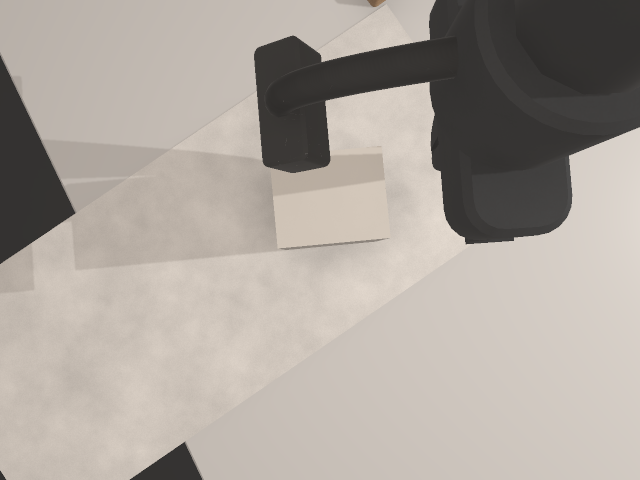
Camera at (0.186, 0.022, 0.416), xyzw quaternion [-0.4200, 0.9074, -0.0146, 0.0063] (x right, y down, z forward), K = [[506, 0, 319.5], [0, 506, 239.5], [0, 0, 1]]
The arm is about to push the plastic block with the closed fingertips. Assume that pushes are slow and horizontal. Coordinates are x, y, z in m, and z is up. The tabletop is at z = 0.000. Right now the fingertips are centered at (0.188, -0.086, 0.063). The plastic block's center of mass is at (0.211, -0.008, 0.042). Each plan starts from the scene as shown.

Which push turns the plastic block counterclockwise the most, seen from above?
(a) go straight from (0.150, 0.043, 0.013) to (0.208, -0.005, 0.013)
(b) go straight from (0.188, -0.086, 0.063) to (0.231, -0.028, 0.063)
(b)
